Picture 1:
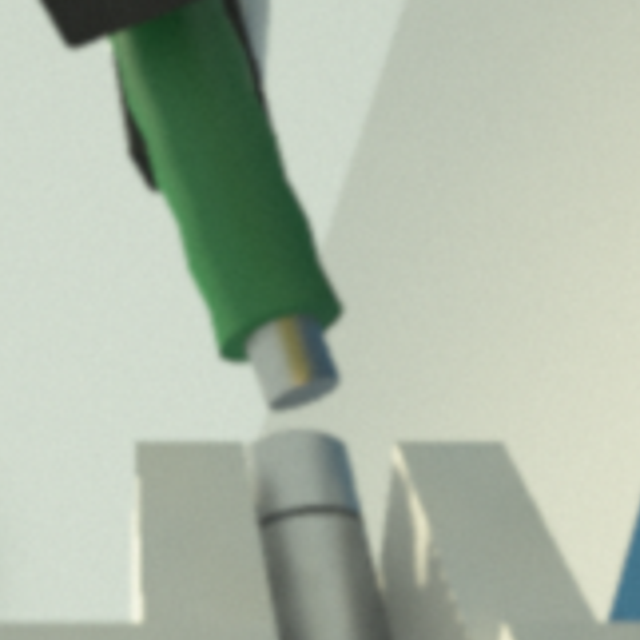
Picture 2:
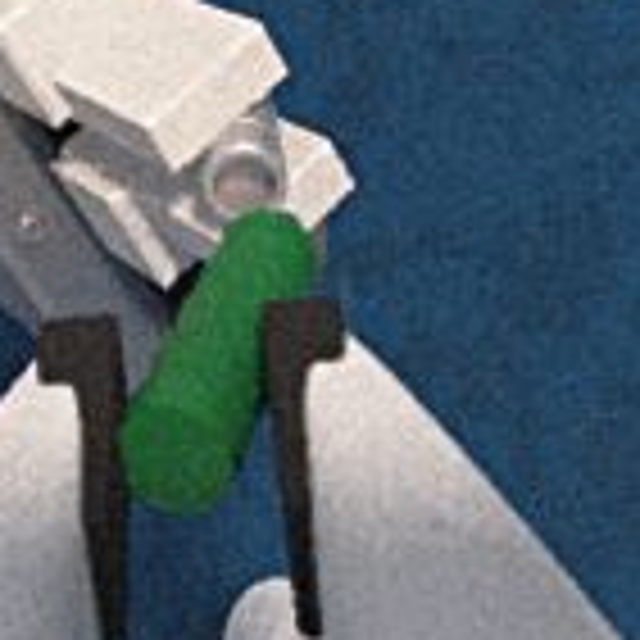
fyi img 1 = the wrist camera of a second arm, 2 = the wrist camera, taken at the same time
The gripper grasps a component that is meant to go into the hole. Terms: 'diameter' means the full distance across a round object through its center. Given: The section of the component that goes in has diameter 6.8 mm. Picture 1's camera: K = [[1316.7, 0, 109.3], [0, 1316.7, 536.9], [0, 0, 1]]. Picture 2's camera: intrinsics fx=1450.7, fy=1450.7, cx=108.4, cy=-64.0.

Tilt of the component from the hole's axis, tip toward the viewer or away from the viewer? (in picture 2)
away
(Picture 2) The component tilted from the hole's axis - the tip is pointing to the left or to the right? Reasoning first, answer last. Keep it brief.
Tip at (279, 233)
30 mm back along its center line: (216, 366)
If it were straight, that would be at (304, 393)
The difference has a component of 82.9 px to the left
At about 10.19 px/mm, that's 82.9 / 10.19 = 8.1 mm
Its back end leans asin(8.1 / 30) = 16° that way, so its tip points to the right
=> right
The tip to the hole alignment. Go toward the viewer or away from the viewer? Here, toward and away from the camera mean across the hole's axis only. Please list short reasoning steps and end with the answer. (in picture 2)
Picture 2: tip at (279, 233), hole at (244, 186)
Picture 1: tip at (304, 394), hole at (283, 461)
Let g be the gap along the axis, d the offset away from picture 2's camera, and s the offset to the right in picture 2
s ≈ 3.3 mm
In picture 2 it looks 5.8 mm out along the axis: 0.49 g + 0.87 d - 0.02 s = 5.8
In picture 1 it looks 5.3 mm out along the axis: 0.88 g + 0.07 d - 0.48 s = 5.3
Solving: g = 7.6 mm, d = 2.4 mm
=> toward
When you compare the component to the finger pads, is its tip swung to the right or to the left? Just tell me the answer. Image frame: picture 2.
right
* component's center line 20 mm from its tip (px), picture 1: (230, 196)
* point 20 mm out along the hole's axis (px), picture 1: (244, 269)
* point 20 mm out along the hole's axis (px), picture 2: (255, 276)
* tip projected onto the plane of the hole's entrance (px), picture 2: (274, 201)
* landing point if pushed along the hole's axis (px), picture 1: (321, 470)
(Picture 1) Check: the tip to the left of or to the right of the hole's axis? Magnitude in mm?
2.9 mm right
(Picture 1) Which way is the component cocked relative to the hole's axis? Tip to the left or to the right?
right
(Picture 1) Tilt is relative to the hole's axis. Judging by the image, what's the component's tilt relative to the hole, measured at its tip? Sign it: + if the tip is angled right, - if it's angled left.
8°
